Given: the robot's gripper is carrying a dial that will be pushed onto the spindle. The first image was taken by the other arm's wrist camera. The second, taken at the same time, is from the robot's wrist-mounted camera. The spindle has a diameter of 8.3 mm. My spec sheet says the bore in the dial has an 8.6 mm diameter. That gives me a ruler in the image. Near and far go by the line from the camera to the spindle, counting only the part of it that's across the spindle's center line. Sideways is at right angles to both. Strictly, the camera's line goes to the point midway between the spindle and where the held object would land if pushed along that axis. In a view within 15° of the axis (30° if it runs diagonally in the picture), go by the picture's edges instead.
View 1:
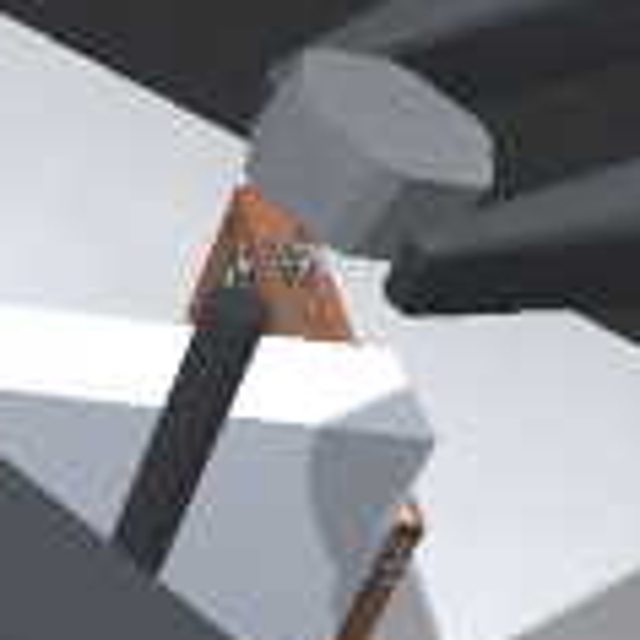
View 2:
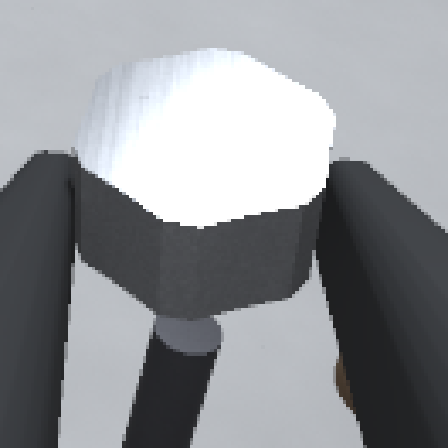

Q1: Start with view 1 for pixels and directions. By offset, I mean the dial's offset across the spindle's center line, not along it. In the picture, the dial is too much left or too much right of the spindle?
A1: Too much right

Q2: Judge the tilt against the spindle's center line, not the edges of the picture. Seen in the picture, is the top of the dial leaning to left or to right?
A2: right

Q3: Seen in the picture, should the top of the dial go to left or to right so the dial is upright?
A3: left

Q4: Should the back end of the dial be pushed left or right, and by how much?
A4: Left, 12°
